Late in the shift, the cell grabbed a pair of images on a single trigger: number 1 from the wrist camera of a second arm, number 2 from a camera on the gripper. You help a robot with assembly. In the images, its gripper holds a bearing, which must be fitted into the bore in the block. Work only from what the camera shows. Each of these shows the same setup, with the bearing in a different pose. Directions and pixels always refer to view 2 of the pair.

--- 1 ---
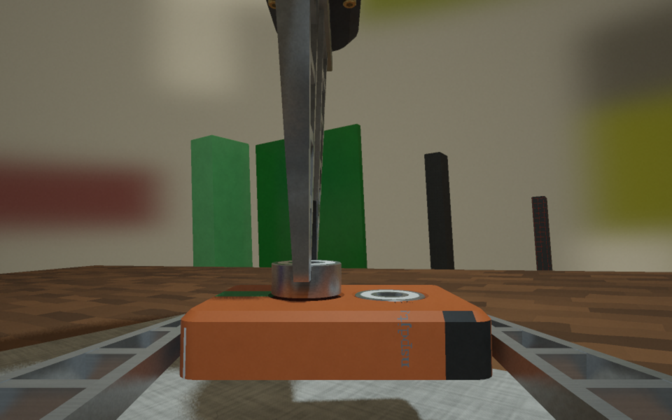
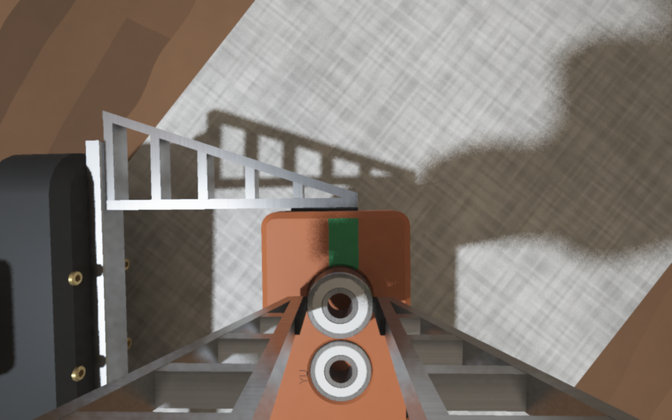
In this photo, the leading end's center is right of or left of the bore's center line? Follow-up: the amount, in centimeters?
0.00 cm
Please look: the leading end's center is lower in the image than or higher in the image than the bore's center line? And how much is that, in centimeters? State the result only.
0.00 cm
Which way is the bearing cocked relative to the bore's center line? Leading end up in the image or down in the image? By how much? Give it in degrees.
0°
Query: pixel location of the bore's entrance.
x=340, y=297

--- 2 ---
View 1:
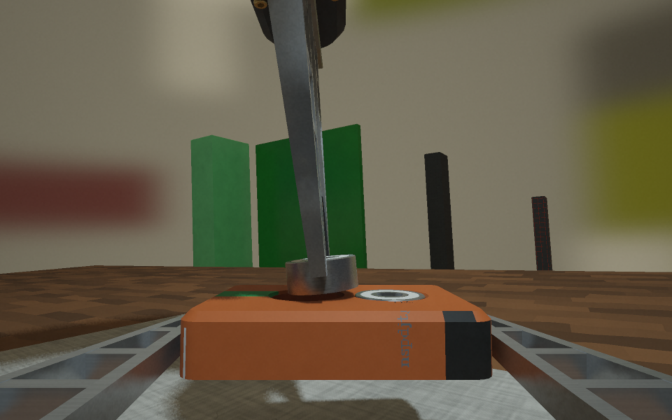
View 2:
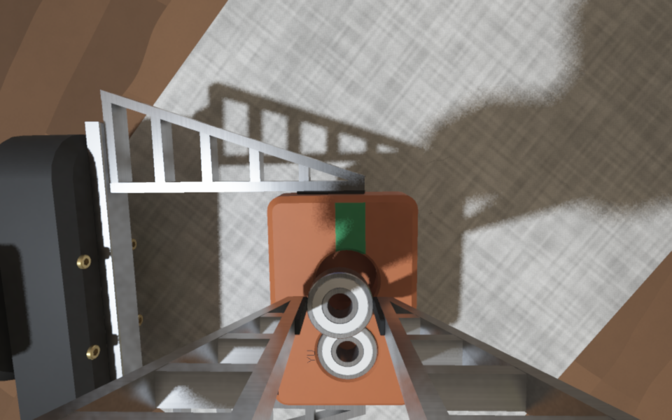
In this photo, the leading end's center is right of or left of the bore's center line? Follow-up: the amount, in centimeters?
Left, 0.23 cm
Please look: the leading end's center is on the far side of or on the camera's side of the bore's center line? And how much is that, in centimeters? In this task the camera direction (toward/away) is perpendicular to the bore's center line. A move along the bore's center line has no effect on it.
Far side, 0.54 cm
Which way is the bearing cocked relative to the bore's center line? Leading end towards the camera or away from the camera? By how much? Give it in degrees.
Away, 6°
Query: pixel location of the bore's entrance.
x=346, y=281

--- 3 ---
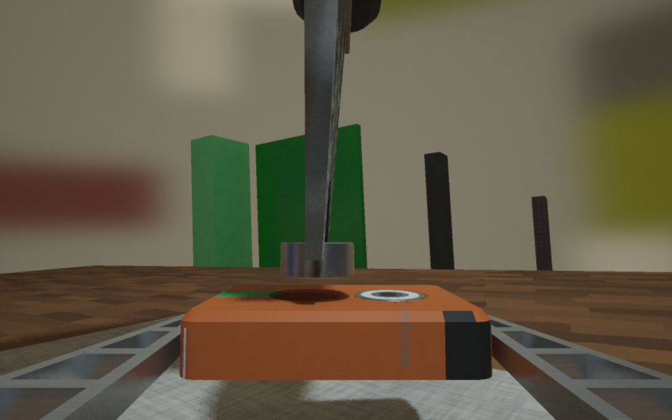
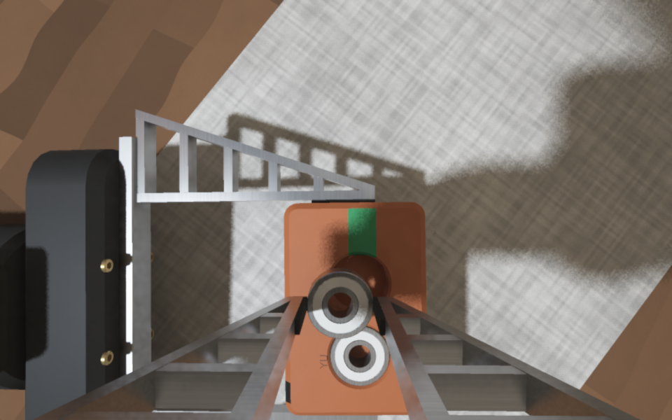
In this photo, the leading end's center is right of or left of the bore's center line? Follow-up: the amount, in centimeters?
Left, 0.71 cm
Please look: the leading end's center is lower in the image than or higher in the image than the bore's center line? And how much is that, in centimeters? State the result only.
Lower, 0.38 cm
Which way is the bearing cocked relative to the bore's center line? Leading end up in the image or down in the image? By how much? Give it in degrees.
0°
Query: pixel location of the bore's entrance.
x=358, y=284
